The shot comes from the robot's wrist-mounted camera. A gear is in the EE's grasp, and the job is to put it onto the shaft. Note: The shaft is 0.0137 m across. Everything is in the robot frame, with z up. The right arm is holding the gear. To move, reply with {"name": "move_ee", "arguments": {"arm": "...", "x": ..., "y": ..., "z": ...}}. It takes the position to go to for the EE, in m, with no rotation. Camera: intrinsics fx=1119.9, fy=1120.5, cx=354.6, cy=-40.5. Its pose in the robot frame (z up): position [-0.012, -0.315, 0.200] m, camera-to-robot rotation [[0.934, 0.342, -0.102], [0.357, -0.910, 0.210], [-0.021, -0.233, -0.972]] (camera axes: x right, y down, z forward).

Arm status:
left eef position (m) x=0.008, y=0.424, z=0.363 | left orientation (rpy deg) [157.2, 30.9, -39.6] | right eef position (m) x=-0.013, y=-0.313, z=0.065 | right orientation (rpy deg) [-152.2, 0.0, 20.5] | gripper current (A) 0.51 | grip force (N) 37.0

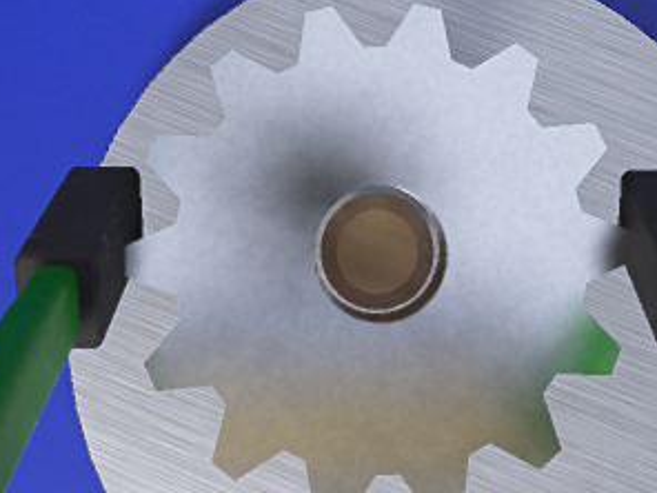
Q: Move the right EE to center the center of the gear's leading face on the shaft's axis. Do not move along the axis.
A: {"name": "move_ee", "arguments": {"arm": "right", "x": -0.013, "y": -0.313, "z": 0.065}}
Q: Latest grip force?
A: 37.0 N
